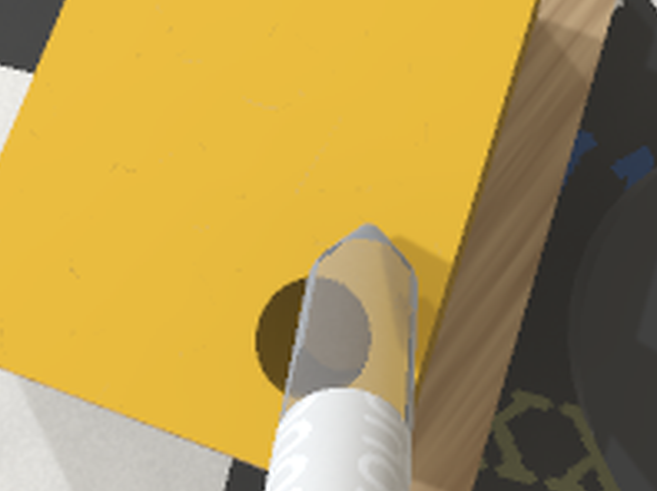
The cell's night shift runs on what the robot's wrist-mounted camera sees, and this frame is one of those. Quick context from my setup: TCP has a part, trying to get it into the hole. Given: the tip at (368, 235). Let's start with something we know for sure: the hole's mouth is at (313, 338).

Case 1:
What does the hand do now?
Swing the part's tail end 30 degrees up in the image, pivoting on its tip. Move the part 6.0 mm left and 10.3 mm down in the image. Then slide it straight in.
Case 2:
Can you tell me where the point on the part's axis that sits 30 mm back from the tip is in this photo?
(344, 436)
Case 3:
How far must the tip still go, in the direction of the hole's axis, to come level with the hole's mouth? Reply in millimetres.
Hard to tell when looking along the axis: probably 0 to 6 mm. A look from the side would settle it.
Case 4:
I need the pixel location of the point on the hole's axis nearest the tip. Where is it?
(308, 341)
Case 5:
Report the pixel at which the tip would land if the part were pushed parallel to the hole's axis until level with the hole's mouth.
(372, 235)
